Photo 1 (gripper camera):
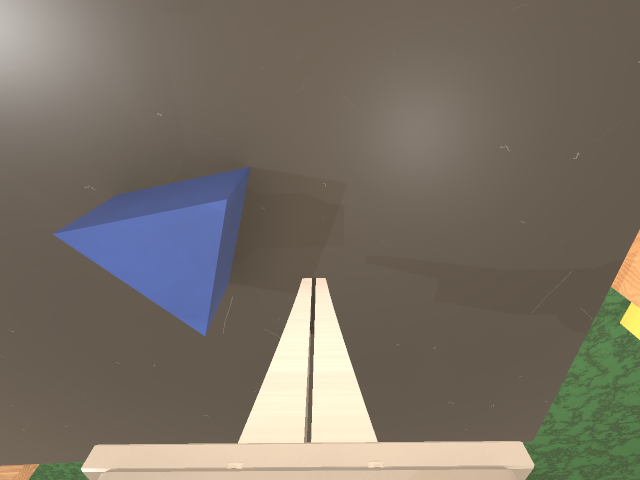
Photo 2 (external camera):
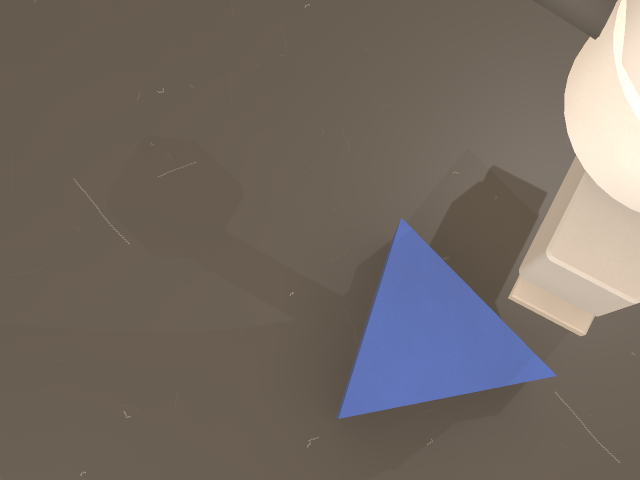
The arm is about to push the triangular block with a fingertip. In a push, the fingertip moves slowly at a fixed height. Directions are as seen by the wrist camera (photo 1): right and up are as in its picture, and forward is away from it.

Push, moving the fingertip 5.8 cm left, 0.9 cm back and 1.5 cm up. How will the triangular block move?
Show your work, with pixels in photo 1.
The push goes from (314, 280) to (193, 251).
In photo 1, it goes mostly left.
The center of mass is at (183, 238). Projected to the push's height, it's at (176, 248).
The push's line passes through the center of mass.
Pushing left, through the center of mass, slides it with almost no turn.
Answer: It slides along with almost no turn.
